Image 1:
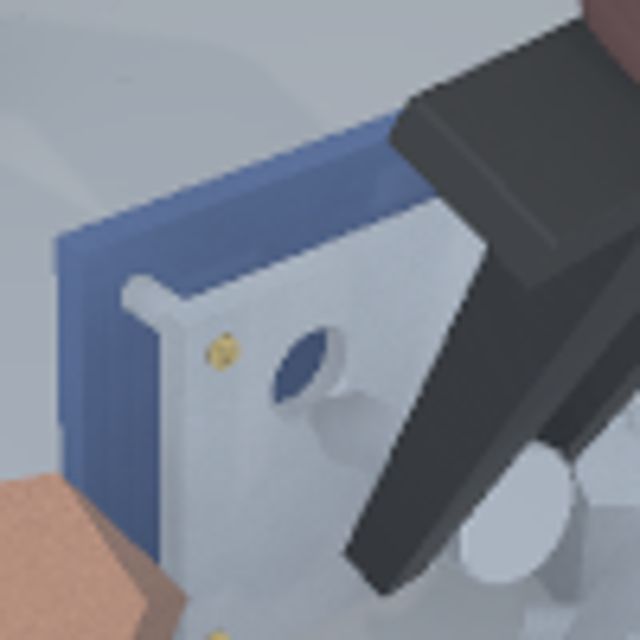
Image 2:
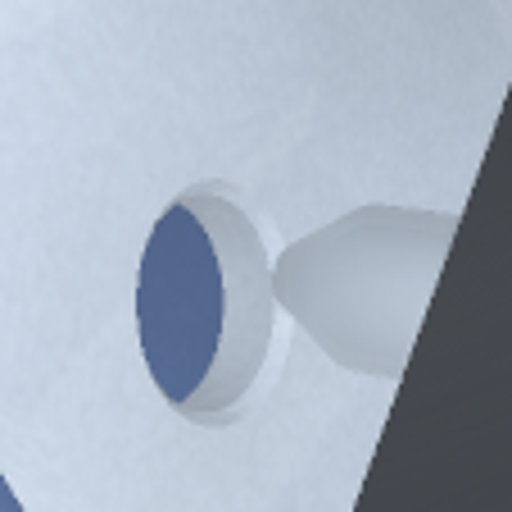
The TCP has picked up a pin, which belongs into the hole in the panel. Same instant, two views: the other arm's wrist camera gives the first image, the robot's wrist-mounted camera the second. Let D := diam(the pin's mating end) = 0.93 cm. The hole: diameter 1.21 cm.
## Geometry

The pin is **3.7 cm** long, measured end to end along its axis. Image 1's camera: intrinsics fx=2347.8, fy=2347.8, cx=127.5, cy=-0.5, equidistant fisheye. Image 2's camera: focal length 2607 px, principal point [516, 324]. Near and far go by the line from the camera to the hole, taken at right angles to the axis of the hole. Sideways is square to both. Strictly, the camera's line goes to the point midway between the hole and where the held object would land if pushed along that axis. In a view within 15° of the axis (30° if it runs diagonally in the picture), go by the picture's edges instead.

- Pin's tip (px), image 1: [321, 411]
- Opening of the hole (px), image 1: [313, 375]
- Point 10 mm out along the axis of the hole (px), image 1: [366, 411]
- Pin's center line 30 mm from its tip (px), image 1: [481, 497]
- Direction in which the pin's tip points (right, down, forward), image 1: [-0.56, -0.20, 0.81]
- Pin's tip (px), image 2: [295, 276]
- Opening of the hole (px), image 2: [218, 303]
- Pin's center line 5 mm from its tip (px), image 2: [361, 286]
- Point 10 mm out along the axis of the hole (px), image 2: [362, 303]
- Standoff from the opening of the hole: 3 mm
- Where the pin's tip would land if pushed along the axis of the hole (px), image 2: [255, 276]
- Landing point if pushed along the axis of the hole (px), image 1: [307, 401]
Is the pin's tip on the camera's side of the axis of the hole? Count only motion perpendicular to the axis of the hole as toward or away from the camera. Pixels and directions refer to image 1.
No
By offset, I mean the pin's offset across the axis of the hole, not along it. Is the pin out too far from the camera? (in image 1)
Yes
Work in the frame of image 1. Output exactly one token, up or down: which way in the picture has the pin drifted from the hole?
down
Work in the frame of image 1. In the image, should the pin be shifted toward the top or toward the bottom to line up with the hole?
Toward the top
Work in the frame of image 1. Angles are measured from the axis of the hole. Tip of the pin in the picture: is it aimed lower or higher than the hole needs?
lower
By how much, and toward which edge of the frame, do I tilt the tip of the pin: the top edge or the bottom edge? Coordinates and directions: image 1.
4.3° toward the top edge
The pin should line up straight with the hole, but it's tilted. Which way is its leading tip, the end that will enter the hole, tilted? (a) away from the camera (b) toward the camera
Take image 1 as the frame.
a
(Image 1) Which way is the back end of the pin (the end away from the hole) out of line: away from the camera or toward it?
Toward it
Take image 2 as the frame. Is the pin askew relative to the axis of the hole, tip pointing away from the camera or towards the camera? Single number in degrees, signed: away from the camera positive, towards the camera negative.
5.1
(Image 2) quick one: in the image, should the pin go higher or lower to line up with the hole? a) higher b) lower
b
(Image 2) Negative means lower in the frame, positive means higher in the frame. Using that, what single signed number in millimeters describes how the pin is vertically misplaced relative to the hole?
+2 mm
